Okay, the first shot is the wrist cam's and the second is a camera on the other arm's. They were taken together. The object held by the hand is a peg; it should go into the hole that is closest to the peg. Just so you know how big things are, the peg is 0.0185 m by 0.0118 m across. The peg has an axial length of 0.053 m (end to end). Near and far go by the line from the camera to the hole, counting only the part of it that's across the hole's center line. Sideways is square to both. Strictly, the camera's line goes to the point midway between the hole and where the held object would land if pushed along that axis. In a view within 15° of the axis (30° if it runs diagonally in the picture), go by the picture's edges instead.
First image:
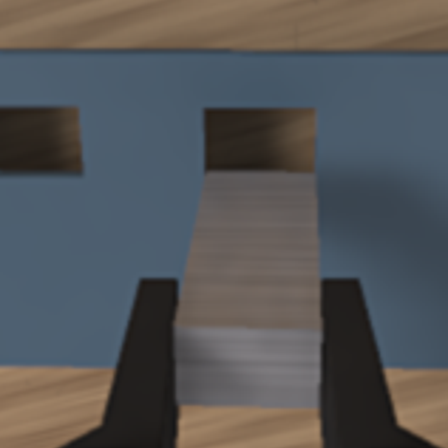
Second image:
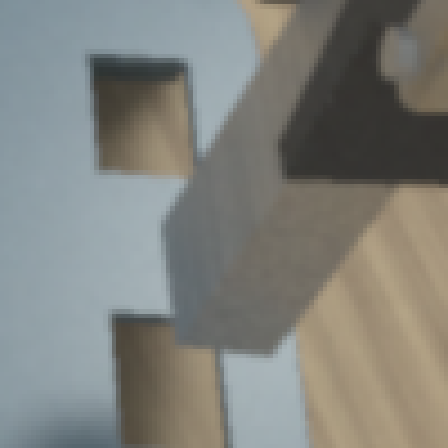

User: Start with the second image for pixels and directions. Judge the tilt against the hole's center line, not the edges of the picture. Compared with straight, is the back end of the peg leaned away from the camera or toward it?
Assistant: Away from the camera
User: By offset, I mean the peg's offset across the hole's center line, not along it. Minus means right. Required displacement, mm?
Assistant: -1 mm
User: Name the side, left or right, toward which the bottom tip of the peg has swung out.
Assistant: left
